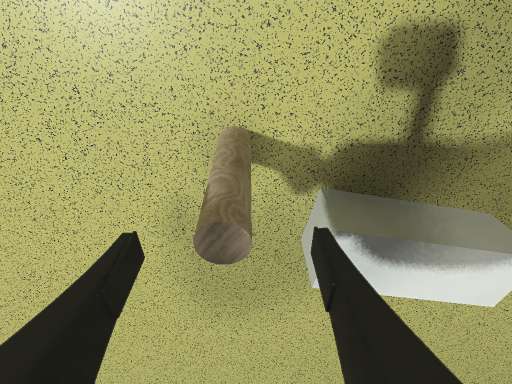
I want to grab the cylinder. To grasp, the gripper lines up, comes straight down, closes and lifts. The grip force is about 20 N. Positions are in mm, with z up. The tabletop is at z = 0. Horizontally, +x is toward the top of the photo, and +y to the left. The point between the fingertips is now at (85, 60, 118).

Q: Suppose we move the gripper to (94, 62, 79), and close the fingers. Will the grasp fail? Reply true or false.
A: true

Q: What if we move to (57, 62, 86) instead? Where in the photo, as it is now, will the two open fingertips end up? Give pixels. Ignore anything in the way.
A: (170, 240) and (289, 237)

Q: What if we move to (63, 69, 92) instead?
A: (150, 240) and (277, 237)

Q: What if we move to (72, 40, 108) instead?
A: (203, 250) and (351, 246)

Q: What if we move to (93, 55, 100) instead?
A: (163, 198) and (316, 194)

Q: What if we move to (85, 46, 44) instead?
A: (206, 156) and (311, 153)

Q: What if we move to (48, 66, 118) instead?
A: (145, 306) and (287, 302)

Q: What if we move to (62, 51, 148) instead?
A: (152, 362) and (348, 357)

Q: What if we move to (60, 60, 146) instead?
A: (129, 362) and (320, 357)
